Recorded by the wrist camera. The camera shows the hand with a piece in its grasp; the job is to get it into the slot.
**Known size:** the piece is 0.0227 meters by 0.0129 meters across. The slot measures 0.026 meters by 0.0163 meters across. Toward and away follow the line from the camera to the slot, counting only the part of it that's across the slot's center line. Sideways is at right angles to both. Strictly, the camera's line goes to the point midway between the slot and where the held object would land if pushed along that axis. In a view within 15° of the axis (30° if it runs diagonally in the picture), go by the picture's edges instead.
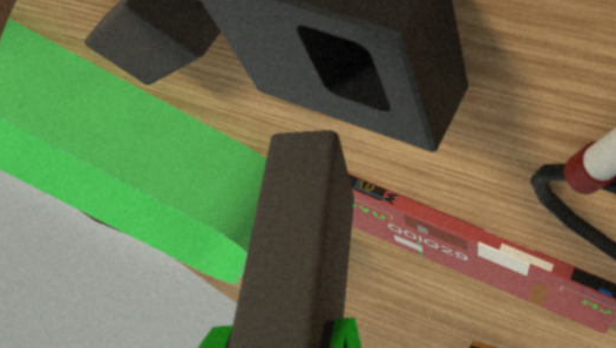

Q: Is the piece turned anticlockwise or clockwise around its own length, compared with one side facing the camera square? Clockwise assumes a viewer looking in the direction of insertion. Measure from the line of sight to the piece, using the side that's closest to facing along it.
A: anticlockwise
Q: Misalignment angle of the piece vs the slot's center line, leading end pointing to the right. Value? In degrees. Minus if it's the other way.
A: -17
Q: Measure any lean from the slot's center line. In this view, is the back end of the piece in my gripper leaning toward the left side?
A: No
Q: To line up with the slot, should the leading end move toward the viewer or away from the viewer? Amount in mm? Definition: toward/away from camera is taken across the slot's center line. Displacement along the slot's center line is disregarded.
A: 8.5 mm toward
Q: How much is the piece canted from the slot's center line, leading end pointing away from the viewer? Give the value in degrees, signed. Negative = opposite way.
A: 25
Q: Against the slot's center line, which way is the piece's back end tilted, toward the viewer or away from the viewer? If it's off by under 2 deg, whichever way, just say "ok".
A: toward
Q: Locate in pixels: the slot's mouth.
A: (345, 71)
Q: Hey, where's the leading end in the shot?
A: (314, 168)
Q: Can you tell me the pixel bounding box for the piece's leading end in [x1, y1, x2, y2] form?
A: [272, 129, 353, 202]
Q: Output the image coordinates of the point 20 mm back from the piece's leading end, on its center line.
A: (302, 254)
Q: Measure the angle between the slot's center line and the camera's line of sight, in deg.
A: 67
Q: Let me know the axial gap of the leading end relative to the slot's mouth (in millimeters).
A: 17.8
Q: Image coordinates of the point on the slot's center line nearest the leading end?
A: (300, 146)
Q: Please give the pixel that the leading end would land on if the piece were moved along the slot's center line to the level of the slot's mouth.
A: (356, 95)
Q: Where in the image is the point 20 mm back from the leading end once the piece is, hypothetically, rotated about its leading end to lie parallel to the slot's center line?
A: (261, 259)
